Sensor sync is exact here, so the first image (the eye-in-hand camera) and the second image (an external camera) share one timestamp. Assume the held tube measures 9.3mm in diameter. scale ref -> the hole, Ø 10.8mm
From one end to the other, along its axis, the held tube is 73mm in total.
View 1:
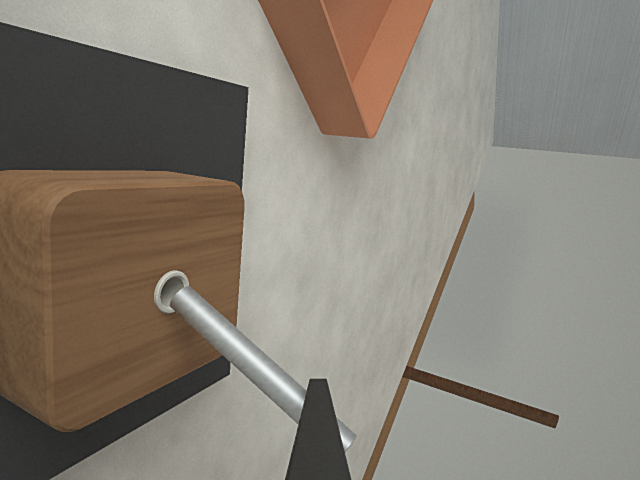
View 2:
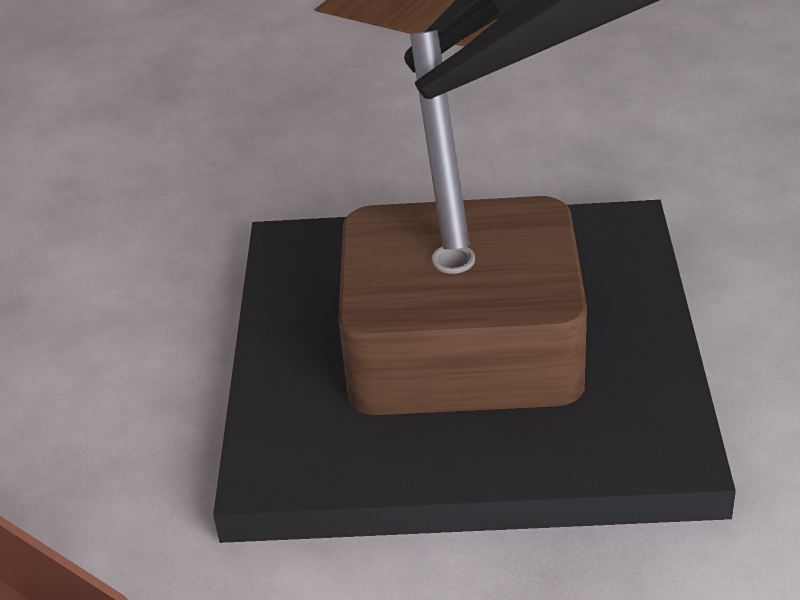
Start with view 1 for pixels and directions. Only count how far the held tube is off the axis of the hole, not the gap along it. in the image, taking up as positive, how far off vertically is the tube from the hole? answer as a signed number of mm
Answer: -0.7 mm
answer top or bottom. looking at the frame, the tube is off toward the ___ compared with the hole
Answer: bottom
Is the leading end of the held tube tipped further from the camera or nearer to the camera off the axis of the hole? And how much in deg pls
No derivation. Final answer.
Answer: 18 deg nearer
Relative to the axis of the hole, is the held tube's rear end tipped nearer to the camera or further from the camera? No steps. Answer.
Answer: further
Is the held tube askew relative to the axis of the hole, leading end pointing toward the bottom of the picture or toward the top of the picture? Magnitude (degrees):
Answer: 22 deg up
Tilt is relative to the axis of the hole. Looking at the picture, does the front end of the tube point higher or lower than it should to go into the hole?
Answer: higher
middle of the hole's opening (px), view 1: (174, 292)
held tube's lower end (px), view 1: (180, 296)
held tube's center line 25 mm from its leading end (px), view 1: (233, 344)
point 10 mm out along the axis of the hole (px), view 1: (195, 299)
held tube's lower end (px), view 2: (456, 246)
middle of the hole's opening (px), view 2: (453, 256)
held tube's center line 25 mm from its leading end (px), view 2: (445, 174)
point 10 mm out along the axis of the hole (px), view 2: (452, 233)
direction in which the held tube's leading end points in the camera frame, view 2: [0.16, 0.97, 0.20]
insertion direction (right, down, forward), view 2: [0.06, 0.77, 0.64]
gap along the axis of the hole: 4.3 mm
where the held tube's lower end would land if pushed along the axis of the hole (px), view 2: (456, 256)
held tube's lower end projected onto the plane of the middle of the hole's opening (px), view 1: (171, 293)
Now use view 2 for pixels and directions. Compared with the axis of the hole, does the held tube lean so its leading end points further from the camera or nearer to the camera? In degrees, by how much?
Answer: 28 deg nearer
